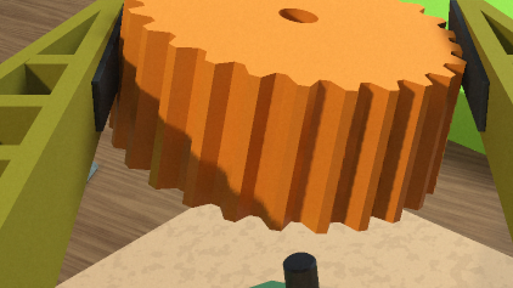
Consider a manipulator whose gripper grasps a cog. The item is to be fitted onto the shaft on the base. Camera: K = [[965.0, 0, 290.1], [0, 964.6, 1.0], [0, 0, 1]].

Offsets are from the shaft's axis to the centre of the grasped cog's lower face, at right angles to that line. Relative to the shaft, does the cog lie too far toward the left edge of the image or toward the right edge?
It lies too far toward the left edge.
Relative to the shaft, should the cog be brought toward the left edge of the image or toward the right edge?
It should be brought toward the right edge.
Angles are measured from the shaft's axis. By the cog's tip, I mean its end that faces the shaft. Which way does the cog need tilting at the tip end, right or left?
Right
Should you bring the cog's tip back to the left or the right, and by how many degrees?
The right, 16°
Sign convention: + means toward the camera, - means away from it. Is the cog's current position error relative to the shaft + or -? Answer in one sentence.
The error is -.
